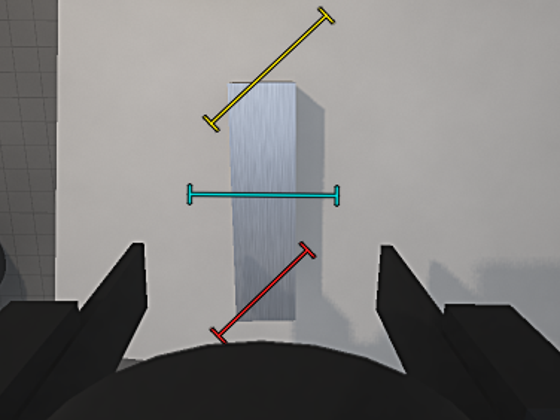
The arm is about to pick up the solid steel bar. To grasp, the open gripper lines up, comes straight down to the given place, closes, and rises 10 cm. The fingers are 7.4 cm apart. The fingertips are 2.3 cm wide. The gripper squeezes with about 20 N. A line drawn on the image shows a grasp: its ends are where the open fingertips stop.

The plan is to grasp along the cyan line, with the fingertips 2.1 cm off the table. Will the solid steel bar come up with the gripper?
Yes.
